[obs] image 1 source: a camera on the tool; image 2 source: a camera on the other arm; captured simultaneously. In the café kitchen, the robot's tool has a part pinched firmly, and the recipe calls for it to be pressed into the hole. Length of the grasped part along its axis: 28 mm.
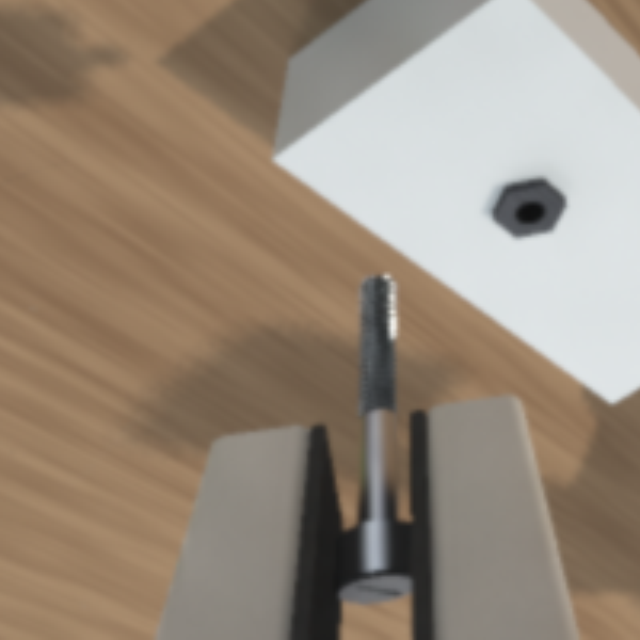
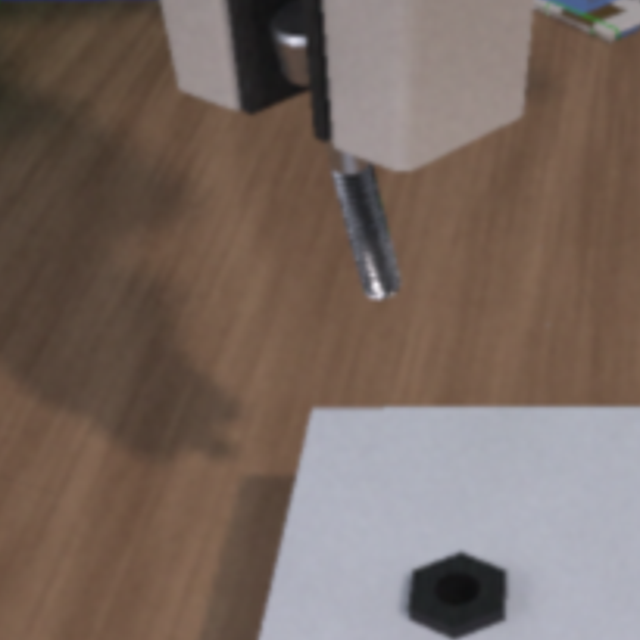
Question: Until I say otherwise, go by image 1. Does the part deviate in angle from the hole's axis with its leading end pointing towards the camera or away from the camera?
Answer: Towards

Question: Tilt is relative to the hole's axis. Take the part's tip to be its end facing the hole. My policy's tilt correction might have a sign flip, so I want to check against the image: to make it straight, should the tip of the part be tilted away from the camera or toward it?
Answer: The tip should be tilted away from the camera.

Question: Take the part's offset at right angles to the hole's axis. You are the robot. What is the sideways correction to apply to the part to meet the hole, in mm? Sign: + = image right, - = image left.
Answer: +20.2 mm

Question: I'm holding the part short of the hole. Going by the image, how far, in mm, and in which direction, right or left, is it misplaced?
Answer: 20.2 mm, left

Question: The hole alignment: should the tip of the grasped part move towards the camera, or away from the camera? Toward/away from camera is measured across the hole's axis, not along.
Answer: Away

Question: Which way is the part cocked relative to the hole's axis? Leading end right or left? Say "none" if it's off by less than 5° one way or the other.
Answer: none

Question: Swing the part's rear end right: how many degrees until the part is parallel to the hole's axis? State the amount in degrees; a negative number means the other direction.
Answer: 0.0

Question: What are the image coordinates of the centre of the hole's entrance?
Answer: [530, 213]

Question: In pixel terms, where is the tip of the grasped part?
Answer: [377, 283]

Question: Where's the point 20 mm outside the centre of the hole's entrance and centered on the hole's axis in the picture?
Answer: [553, 341]

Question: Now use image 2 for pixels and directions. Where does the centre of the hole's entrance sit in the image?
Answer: [457, 588]

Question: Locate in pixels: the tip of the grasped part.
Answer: [382, 287]

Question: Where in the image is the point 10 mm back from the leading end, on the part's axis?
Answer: [360, 201]

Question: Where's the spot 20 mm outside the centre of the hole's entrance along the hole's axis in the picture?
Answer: [443, 427]

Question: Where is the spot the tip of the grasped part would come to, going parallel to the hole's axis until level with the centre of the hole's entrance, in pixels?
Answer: [401, 442]

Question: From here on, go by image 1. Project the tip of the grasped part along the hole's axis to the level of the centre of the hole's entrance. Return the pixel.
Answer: [379, 157]

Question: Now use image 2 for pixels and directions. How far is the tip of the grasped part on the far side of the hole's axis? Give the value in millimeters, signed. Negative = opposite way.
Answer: 24.4
